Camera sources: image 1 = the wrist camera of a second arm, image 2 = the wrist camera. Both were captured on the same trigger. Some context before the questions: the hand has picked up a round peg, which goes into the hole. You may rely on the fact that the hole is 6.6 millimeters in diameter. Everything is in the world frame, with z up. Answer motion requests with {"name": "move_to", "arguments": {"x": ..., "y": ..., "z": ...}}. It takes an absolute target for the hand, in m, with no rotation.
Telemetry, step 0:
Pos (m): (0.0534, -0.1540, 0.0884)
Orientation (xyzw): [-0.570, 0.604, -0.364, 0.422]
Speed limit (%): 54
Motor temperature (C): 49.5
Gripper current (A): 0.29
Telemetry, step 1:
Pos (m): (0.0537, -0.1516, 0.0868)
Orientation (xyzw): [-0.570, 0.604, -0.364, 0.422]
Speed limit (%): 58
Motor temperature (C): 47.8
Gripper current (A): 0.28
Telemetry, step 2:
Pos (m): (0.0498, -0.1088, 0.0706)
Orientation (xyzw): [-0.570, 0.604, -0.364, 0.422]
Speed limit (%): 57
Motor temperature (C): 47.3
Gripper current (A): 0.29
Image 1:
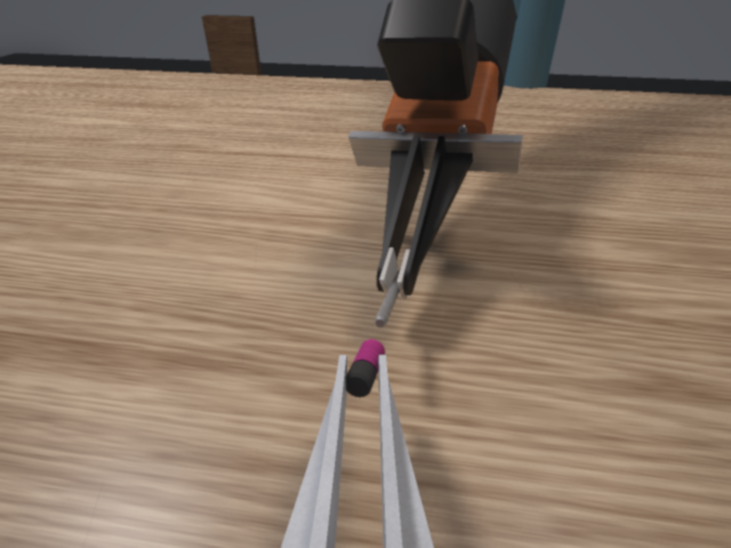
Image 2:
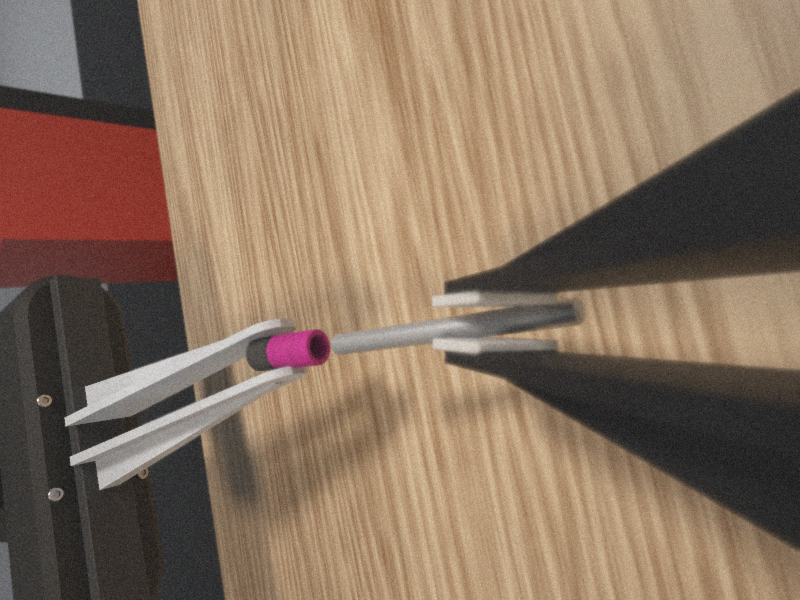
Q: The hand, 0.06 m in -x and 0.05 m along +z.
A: {"name": "move_to", "arguments": {"x": -0.0102, "y": -0.1088, "z": 0.1206}}
